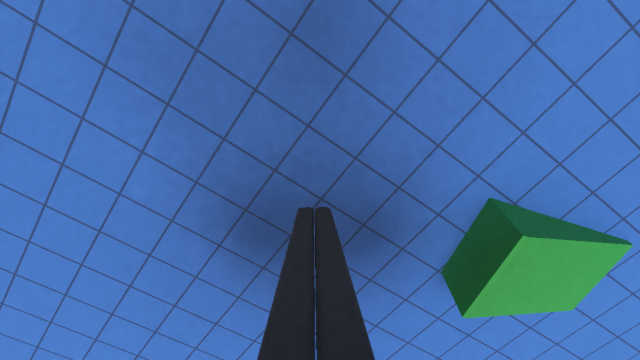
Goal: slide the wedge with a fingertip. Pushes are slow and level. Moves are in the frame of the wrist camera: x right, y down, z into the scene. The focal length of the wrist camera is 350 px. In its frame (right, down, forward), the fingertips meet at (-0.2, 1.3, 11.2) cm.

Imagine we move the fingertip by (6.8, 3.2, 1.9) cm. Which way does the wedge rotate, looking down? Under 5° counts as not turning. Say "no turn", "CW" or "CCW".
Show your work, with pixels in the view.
The push goes from (314, 220) to (497, 301).
In the view, it goes mostly right.
The center of mass is at (525, 265). Projected to the push's height, it's at (540, 283).
The push's line passes below the center of mass.
Pushing right, below the center of mass, turns it counterclockwise.
Answer: CCW

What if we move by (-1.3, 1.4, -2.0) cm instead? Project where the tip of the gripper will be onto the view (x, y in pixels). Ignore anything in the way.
(264, 280)
